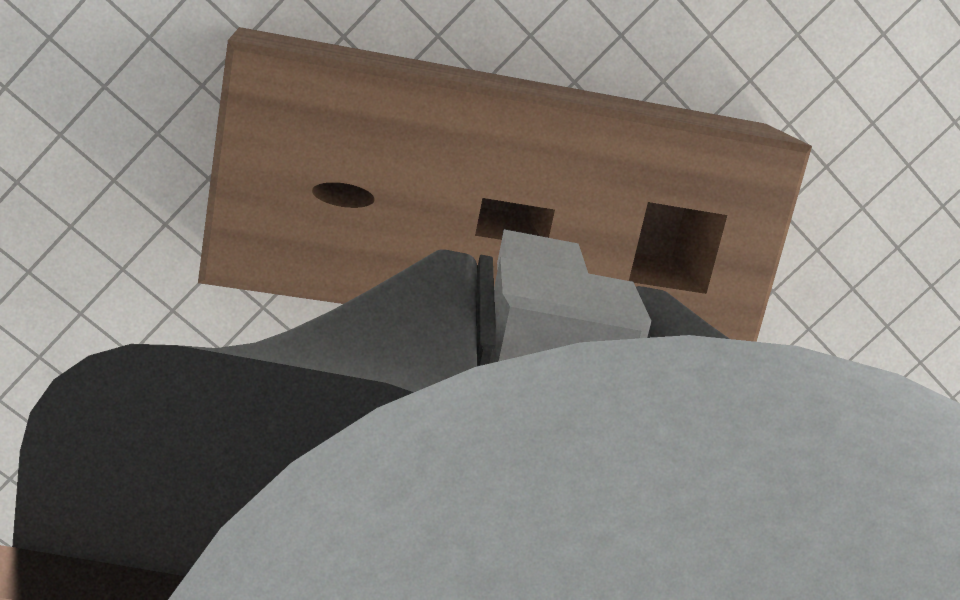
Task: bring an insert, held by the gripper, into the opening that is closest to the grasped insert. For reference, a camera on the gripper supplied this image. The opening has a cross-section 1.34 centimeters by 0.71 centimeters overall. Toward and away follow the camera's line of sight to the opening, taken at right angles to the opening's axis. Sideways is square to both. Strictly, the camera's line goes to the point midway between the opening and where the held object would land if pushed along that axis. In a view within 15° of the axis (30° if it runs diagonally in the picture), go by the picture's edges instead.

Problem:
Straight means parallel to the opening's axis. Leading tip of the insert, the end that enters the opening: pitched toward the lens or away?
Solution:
Away
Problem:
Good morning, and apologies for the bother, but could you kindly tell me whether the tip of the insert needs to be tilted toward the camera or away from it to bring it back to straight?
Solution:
Toward
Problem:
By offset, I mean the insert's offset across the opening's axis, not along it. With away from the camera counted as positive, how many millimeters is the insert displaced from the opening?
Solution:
-2.5 mm
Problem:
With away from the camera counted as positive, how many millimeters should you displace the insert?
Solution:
2.5 mm
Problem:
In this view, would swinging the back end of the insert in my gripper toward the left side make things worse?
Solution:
Yes
